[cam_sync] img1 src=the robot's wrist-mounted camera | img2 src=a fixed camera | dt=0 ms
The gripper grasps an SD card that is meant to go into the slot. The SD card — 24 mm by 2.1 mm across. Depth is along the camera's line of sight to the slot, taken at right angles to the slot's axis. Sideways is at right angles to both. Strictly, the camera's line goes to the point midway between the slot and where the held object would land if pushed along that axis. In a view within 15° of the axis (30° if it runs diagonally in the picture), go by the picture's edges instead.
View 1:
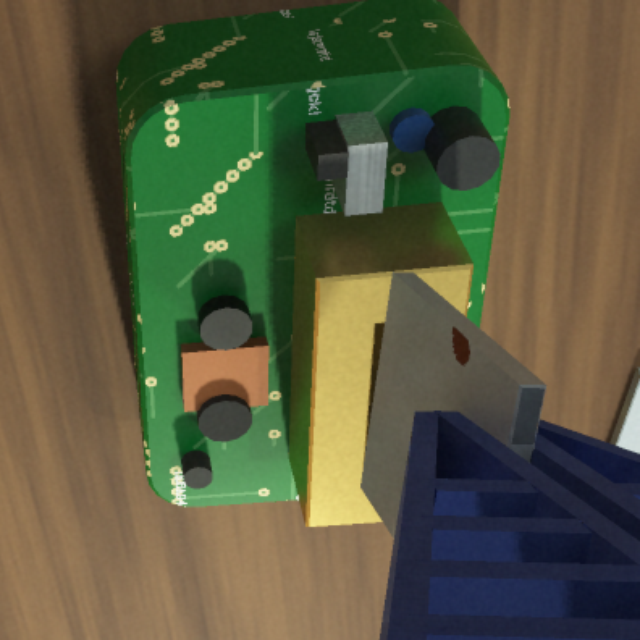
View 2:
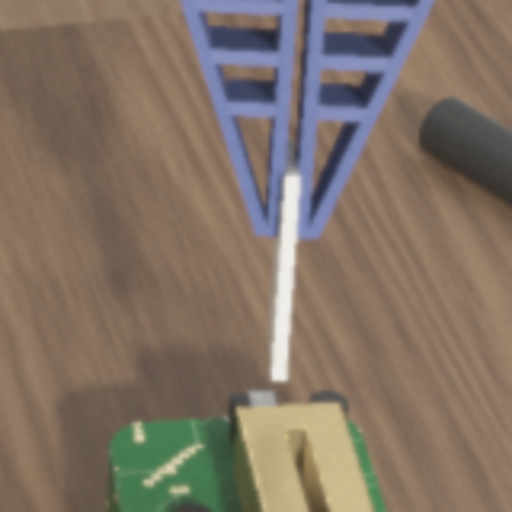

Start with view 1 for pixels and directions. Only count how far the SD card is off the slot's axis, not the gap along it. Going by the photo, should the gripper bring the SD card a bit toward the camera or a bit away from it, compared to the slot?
A bit away from the camera, 14.7 mm.
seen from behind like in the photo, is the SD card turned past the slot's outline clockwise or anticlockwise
clockwise
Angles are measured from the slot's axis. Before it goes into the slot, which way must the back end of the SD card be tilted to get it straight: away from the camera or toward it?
The back end must be tilted 15° away from the camera.
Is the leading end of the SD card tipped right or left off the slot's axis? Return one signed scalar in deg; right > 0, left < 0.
-9
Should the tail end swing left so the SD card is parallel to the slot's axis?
Yes
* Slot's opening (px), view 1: (383, 409)
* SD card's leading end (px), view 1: (385, 382)
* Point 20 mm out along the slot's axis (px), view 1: (425, 528)
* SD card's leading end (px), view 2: (276, 357)
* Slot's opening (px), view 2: (309, 475)
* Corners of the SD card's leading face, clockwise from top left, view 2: (267, 335), (280, 336), (285, 381), (271, 380)
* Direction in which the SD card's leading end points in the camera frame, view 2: [-0.04, 0.94, 0.34]
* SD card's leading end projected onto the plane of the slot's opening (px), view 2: (272, 423)
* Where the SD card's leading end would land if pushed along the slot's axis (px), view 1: (360, 313)
